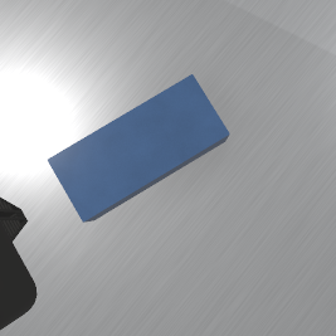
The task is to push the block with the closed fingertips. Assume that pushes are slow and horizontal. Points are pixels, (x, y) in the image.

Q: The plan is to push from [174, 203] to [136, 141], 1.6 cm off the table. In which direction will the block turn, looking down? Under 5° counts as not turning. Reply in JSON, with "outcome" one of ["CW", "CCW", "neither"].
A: {"outcome": "neither"}
